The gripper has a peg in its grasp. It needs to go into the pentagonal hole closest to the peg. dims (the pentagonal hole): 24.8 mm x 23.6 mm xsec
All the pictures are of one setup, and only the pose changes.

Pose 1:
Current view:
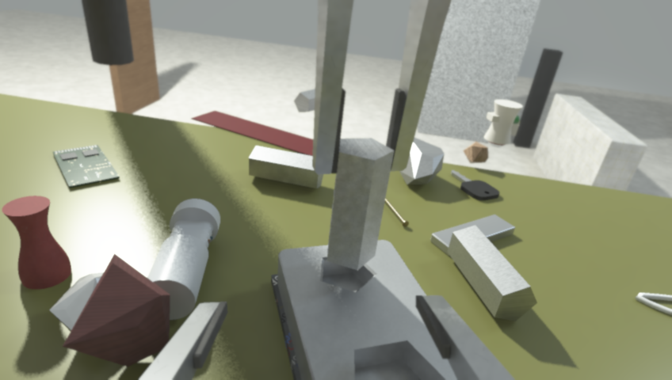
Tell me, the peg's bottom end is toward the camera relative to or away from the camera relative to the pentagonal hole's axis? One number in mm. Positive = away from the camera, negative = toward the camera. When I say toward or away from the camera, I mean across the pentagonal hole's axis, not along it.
0

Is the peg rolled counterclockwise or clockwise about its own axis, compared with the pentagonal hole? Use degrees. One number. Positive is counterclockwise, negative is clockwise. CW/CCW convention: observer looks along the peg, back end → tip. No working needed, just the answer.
0

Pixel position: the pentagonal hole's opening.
[346, 271]

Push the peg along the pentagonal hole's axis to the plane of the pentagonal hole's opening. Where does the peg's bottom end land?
[346, 271]

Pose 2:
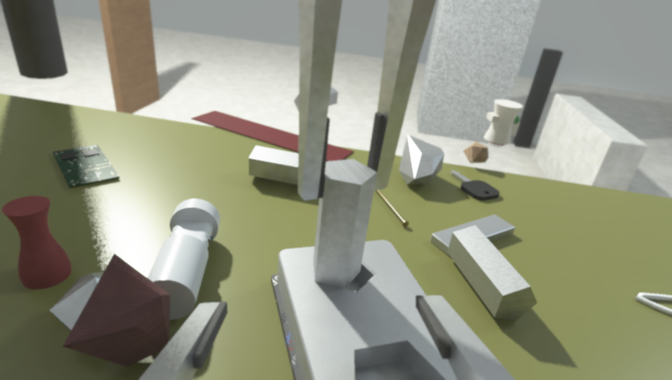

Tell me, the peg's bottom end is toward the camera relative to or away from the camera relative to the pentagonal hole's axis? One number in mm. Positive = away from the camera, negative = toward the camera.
-1

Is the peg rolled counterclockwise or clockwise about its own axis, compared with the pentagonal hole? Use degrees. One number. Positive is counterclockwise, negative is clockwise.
7

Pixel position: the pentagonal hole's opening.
[346, 271]

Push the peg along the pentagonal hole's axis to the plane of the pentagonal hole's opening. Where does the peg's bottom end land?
[334, 271]

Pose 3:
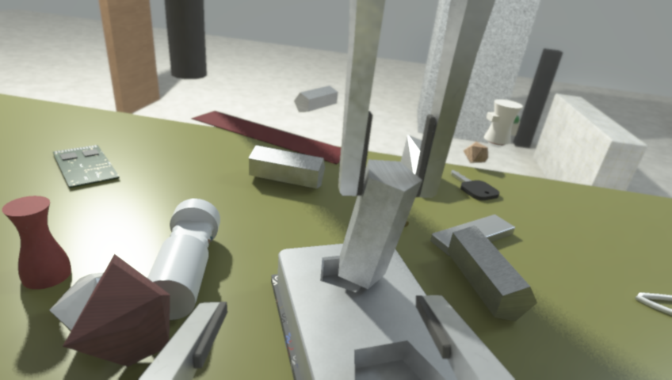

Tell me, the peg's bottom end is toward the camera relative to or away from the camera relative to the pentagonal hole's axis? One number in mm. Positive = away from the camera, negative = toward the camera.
-2

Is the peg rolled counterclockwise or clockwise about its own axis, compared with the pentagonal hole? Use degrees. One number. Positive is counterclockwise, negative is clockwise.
-1

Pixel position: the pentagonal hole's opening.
[346, 271]

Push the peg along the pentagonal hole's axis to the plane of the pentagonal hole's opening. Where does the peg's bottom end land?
[358, 275]

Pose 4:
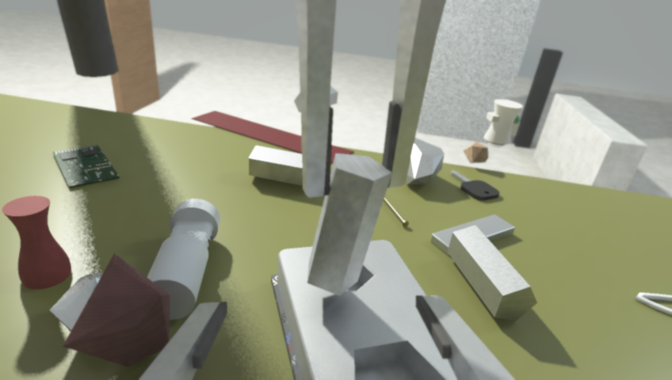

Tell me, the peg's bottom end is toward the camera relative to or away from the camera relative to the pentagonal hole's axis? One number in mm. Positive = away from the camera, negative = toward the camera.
-15

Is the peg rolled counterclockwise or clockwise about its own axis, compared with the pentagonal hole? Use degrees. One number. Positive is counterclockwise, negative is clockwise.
2

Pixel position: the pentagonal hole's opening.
[346, 271]

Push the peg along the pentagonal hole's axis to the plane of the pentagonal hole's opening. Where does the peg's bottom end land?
[328, 291]

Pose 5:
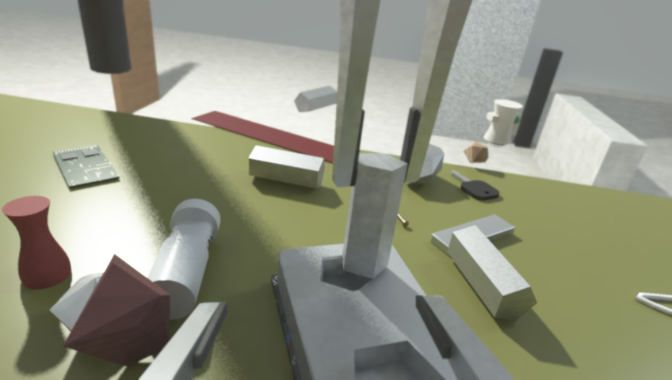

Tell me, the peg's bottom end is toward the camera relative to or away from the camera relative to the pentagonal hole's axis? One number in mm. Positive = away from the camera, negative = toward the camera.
6

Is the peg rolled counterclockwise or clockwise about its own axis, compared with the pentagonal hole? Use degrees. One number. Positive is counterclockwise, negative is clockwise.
2

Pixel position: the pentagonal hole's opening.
[346, 271]

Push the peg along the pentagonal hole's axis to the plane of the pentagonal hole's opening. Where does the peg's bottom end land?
[362, 265]

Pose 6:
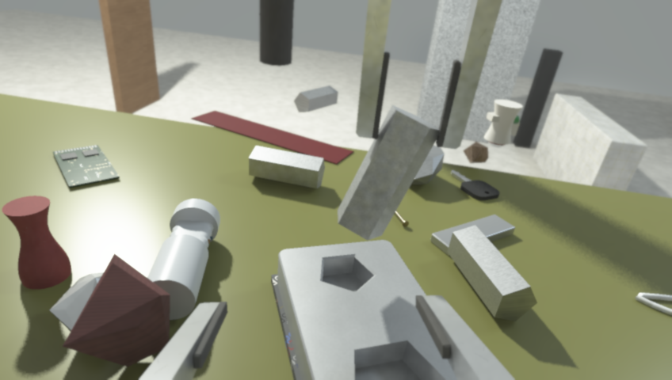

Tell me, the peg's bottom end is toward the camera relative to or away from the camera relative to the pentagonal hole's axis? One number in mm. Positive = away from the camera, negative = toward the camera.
1

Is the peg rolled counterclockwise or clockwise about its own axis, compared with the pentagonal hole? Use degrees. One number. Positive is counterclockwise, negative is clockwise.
0

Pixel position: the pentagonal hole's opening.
[346, 271]

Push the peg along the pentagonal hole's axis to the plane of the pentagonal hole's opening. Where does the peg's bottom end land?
[350, 270]
